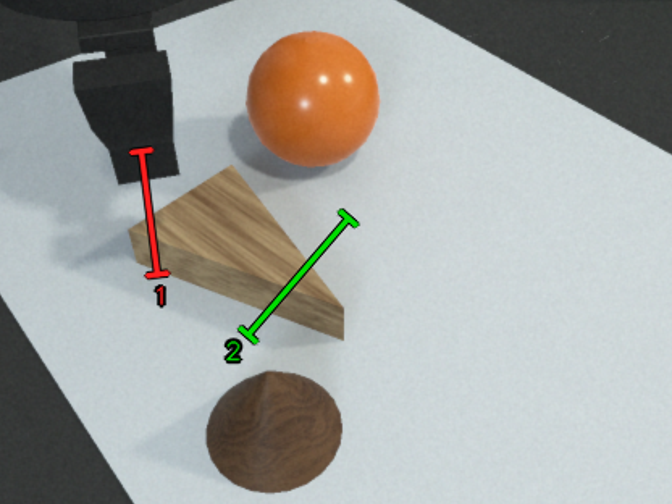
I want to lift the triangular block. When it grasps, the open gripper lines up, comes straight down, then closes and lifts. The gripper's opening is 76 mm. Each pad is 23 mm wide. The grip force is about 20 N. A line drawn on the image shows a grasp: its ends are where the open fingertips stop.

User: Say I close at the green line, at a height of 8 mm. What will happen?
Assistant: It's held firmly, and lifts cleanly.
